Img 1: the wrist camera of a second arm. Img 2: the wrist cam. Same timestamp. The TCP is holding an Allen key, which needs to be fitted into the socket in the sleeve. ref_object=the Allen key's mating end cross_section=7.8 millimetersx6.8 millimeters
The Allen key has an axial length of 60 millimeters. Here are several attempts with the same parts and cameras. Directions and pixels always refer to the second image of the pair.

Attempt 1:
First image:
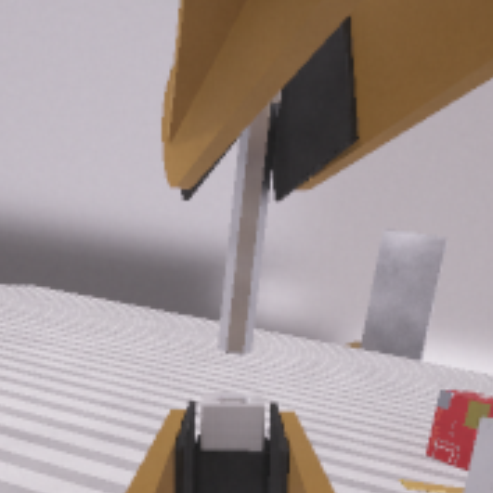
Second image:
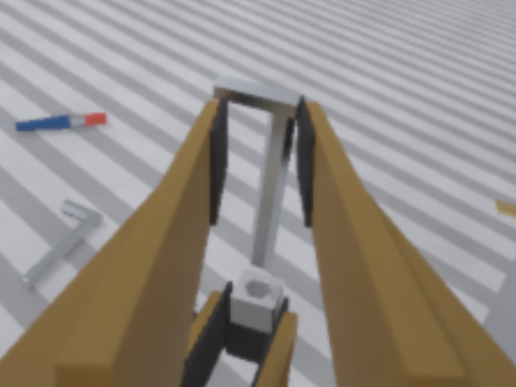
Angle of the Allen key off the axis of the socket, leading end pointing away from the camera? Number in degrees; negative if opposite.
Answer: +2
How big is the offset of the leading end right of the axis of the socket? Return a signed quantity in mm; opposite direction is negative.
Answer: 0
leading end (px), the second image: (259, 260)
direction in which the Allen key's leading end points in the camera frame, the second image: [-0.11, 0.90, 0.42]

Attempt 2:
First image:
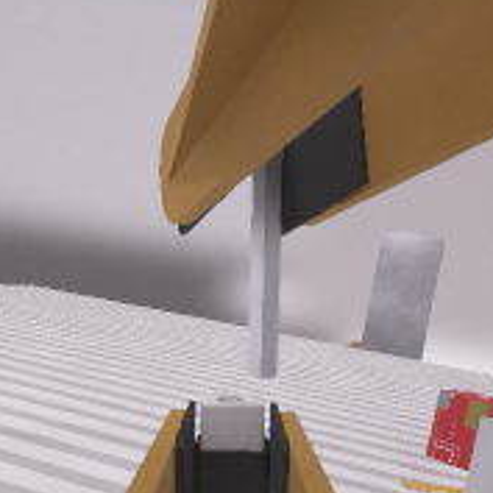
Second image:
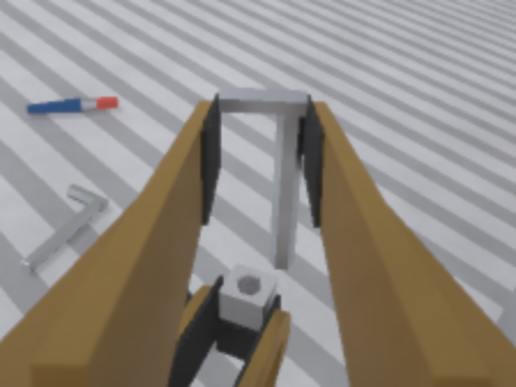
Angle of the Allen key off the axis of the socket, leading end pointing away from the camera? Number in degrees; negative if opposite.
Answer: 0
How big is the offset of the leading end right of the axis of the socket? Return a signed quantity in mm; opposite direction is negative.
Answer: +10
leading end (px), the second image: (281, 263)
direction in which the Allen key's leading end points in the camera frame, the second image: [-0.03, 0.91, 0.41]

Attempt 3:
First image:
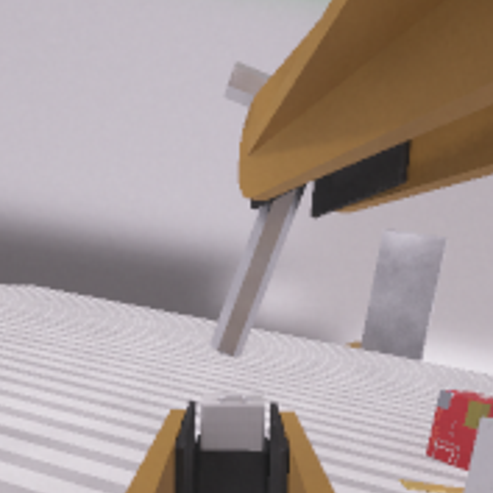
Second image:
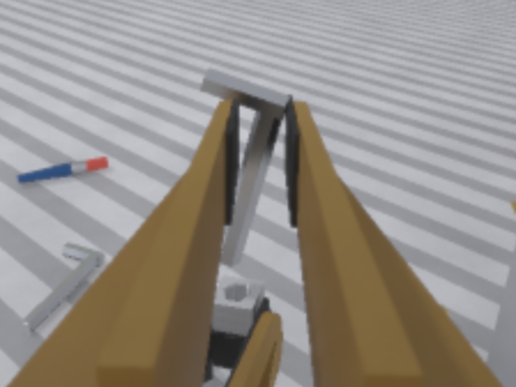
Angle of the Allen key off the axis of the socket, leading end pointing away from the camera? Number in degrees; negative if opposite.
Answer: +8
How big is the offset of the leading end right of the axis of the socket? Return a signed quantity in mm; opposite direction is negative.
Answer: -1
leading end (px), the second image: (228, 259)
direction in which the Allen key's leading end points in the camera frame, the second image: [-0.23, 0.89, 0.41]
